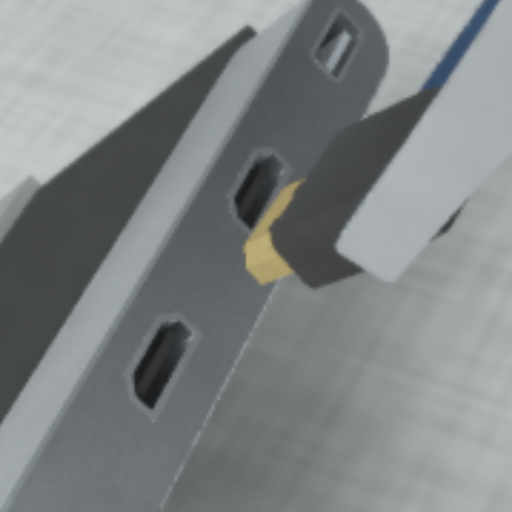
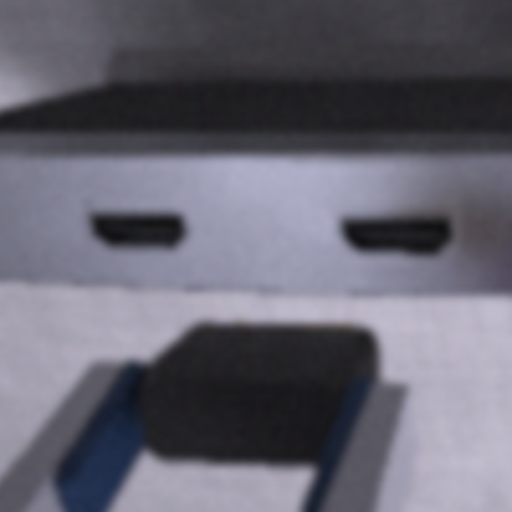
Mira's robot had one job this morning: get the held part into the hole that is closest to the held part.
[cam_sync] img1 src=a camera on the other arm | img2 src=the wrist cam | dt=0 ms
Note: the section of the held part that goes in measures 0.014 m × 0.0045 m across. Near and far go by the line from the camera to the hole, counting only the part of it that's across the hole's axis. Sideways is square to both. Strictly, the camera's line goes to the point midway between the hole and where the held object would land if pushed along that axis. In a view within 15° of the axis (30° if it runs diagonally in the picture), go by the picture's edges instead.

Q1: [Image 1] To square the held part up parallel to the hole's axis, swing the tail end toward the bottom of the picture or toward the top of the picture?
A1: up
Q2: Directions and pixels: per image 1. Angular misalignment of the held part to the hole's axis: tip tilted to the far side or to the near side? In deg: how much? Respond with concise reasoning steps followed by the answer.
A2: Tip at (275, 230)
10 mm back along its center line: (333, 206)
If it were straight, that would be at (334, 194)
The difference has a component of 6.4 px to the near side
At about 5.82 px/mm, that's 6.4 / 5.82 = 1.1 mm
Its tail end leans asin(1.1 / 10) = 6° that way, so its tip points to the far side
Final answer: far side, 6 degrees
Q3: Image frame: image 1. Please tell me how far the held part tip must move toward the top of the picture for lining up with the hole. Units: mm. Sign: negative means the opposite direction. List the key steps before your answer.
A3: Tip at (275, 230), hole at (160, 360)
Gap along the axis ≈ 26.8 mm
Pushed straight in, it lands at (140, 313)
Its miss has a component of 51.0 px toward the top of the picture
Scale that way ≈ 7.83 px/mm
Offset = 51.0 / 7.83 = 6.5 mm
Final answer: -6.5
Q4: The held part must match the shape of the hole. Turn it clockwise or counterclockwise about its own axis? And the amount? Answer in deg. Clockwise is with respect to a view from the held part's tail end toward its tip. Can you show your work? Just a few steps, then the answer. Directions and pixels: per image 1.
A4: Across its tip, its midline runs from (263, 216) to (288, 244)
Matched to the hole, that would run from (262, 216) to (288, 243)
So it's rolled about 2° clockwise
Final answer: counterclockwise, 2 degrees
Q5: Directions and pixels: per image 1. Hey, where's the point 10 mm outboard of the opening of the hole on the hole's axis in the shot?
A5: (208, 333)
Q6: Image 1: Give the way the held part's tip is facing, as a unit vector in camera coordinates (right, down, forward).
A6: [-0.54, 0.18, 0.82]
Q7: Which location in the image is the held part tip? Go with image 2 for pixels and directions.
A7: (301, 343)
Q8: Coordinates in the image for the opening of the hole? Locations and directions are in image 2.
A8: (396, 235)
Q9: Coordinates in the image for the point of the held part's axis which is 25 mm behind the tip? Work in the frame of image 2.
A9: (246, 411)
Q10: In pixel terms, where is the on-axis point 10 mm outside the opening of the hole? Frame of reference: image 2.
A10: (373, 254)
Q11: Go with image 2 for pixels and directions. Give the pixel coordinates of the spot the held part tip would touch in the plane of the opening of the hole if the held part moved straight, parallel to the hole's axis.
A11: (372, 279)
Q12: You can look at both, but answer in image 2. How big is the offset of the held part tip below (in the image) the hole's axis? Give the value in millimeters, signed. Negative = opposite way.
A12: 5.7
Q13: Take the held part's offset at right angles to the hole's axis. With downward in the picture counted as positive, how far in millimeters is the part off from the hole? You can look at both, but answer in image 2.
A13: +5.7 mm
